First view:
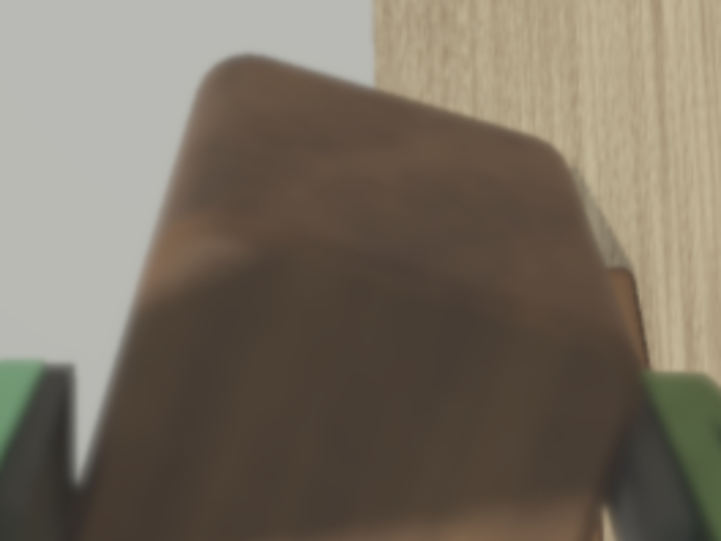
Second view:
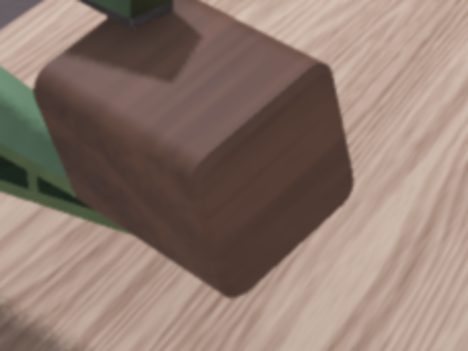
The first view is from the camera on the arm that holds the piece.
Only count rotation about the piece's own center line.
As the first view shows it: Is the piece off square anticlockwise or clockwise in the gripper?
Clockwise
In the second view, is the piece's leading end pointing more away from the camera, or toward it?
Toward
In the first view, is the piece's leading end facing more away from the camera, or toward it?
Away
